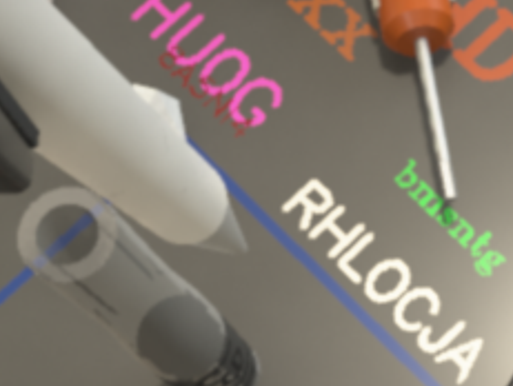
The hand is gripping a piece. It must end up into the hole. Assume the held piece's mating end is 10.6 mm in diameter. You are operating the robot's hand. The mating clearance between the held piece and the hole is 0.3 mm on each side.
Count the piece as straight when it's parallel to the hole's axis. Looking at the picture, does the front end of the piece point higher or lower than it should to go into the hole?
higher
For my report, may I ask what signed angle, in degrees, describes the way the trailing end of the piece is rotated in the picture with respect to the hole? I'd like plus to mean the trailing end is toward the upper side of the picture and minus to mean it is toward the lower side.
-9°
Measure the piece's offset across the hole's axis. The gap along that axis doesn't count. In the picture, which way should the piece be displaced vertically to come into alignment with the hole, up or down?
Up
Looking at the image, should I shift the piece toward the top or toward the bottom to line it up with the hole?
Shift it toward the top of the image.
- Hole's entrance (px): (67, 234)
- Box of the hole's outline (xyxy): [35, 203, 98, 265]
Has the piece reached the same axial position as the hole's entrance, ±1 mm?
No
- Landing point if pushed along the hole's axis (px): (253, 266)
